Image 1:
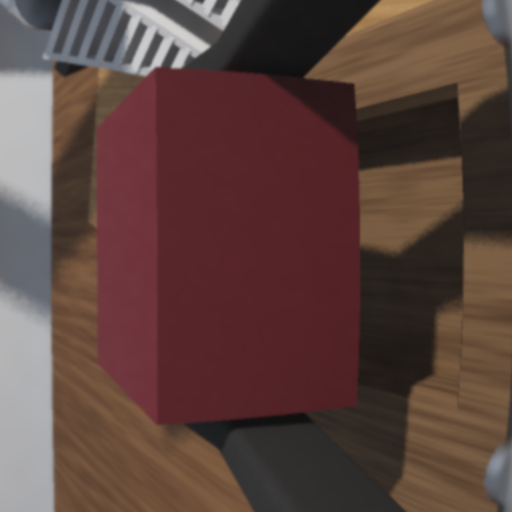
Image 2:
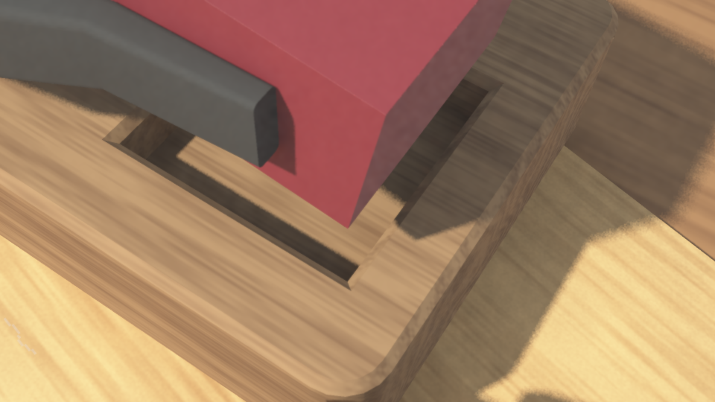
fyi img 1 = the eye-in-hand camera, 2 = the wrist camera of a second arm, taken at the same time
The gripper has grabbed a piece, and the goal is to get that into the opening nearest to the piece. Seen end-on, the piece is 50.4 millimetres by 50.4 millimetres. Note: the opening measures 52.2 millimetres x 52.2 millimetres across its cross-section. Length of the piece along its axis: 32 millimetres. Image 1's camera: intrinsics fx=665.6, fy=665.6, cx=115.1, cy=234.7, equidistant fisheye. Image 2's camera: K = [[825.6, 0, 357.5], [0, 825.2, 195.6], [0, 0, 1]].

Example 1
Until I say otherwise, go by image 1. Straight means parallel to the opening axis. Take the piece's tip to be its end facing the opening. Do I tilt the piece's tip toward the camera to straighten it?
No.
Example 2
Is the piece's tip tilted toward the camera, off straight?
Yes.
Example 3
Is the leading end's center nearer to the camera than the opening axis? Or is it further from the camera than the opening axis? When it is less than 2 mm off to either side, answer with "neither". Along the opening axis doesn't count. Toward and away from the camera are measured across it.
neither
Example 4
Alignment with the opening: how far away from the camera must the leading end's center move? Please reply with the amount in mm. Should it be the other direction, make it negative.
0
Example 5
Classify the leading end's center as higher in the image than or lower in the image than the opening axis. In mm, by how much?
0 mm
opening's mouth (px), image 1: [361, 246]
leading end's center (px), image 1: [289, 245]
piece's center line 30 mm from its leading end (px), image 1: [134, 245]
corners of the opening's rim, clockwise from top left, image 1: [288, 135], [450, 95], [450, 397], [288, 356]
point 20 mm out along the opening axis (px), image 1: [279, 246]
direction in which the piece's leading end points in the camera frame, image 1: [0.98, 0.00, 0.19]
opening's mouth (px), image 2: [310, 110]
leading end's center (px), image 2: [308, 49]
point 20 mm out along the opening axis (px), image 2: [309, 38]
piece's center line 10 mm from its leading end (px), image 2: [314, 11]
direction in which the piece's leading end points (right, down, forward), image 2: [-0.16, 0.47, 0.87]
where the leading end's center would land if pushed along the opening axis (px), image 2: [309, 111]
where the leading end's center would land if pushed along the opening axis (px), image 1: [361, 244]
